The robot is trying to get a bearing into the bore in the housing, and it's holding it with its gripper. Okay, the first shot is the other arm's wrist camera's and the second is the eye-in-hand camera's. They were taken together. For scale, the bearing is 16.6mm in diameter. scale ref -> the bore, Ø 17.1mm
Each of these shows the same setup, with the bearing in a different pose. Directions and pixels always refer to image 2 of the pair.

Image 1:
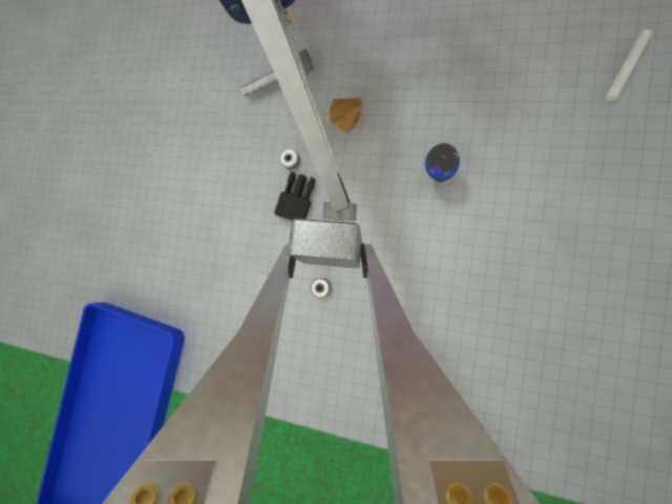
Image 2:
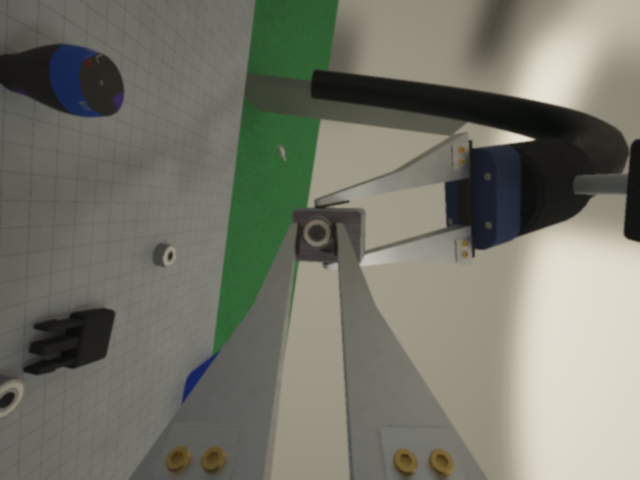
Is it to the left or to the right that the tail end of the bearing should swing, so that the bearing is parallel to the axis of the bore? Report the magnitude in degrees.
11° left

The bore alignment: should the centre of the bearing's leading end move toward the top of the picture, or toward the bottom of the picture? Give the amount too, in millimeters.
4.2 mm down

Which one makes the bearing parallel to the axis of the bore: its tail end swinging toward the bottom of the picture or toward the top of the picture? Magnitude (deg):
1° up
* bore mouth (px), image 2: [328, 237]
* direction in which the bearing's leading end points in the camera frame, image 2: [0.02, -0.17, 0.99]

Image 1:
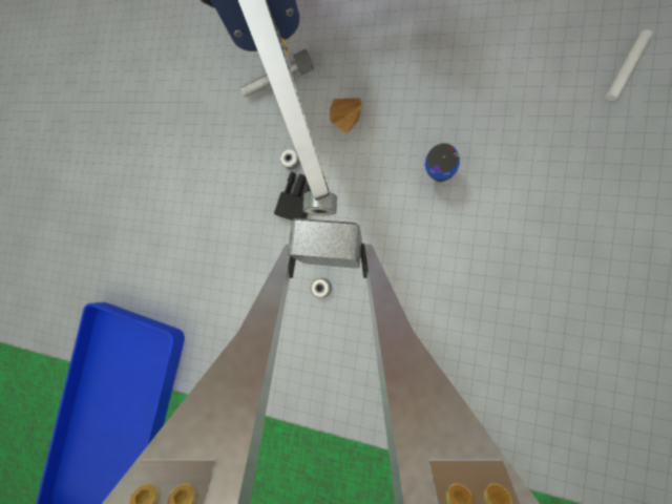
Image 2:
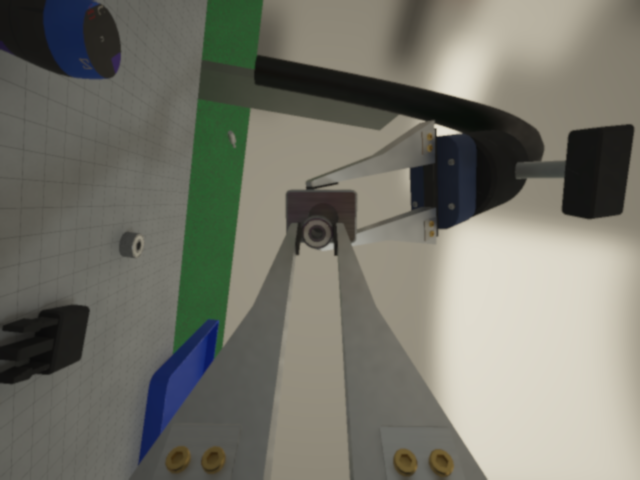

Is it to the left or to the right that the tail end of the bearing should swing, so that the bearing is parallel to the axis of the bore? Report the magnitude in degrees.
0°

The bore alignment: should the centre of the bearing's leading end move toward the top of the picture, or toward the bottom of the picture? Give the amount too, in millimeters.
5.8 mm up

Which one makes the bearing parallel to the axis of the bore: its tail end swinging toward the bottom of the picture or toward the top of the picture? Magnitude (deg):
2° up
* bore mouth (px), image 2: [323, 218]
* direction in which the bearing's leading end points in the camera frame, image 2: [0.01, -0.22, 0.98]

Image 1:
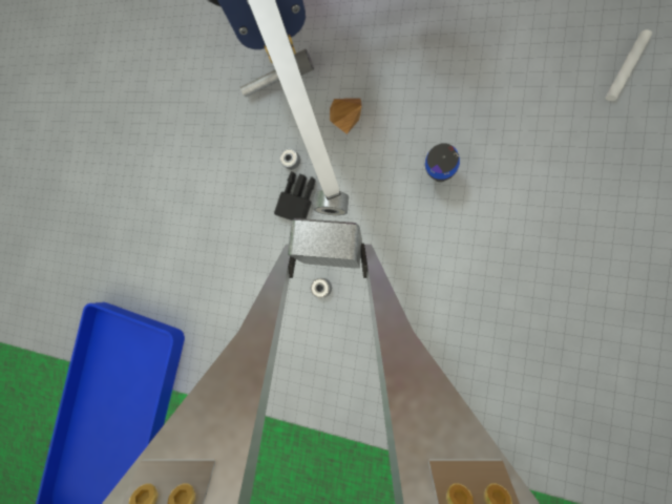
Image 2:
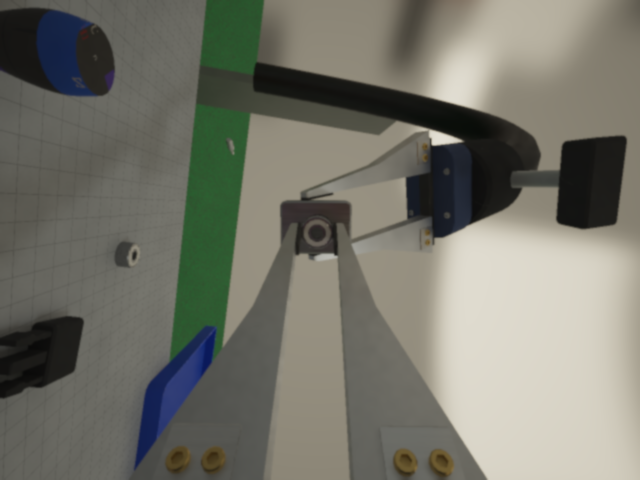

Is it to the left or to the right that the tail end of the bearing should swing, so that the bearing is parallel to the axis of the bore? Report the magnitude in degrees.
0°

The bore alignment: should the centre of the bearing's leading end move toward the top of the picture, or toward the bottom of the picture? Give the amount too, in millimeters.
0.0 mm

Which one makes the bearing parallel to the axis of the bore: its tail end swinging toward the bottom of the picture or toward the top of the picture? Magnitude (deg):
0°
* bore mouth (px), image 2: [317, 229]
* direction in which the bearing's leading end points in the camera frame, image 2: [0.01, -0.17, 0.99]

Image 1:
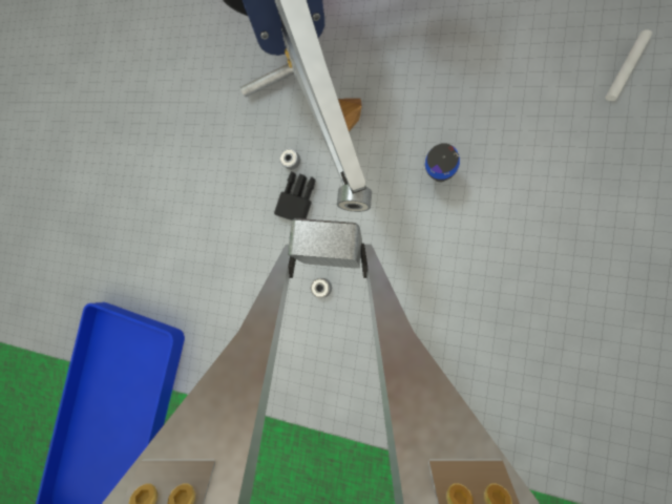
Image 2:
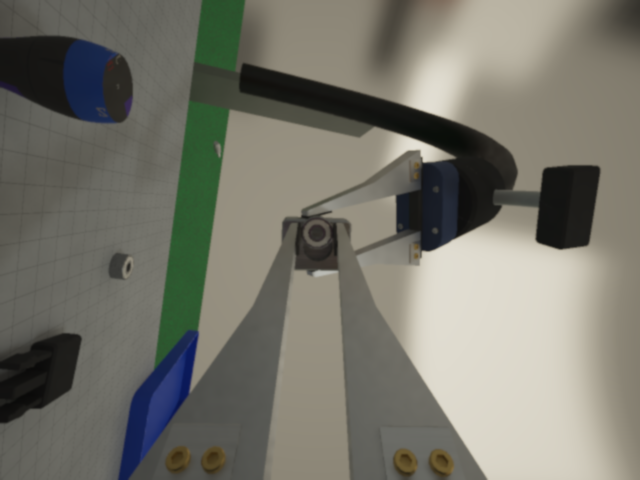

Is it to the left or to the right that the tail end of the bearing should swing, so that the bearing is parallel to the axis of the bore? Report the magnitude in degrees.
4° right

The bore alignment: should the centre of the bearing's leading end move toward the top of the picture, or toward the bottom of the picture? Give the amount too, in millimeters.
10.8 mm down

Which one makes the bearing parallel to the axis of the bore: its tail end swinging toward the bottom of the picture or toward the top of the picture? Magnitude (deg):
0°
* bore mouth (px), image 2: [317, 246]
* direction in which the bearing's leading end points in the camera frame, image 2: [0.01, -0.17, 0.99]

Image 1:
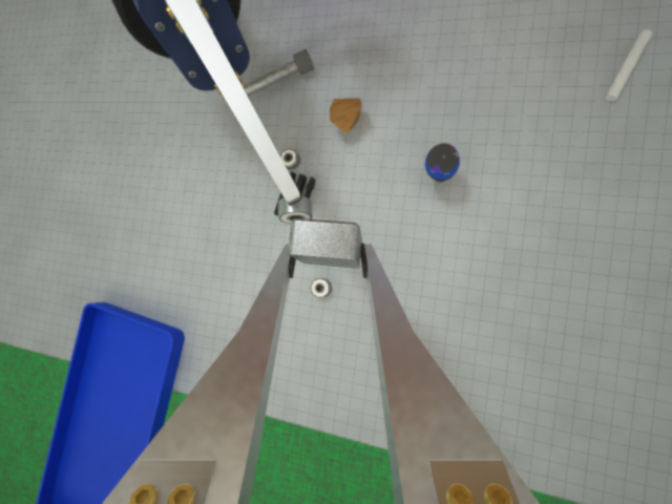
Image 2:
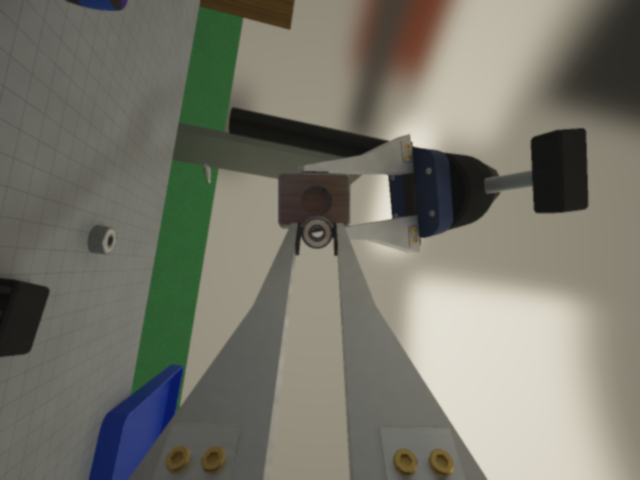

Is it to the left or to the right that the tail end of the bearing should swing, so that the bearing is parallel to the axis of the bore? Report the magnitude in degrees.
6° right

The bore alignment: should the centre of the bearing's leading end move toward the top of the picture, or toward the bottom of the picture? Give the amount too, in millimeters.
16.8 mm up

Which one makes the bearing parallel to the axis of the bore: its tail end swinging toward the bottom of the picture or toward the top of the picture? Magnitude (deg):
10° up
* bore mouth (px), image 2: [316, 200]
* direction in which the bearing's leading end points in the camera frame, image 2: [0.01, -0.17, 0.99]
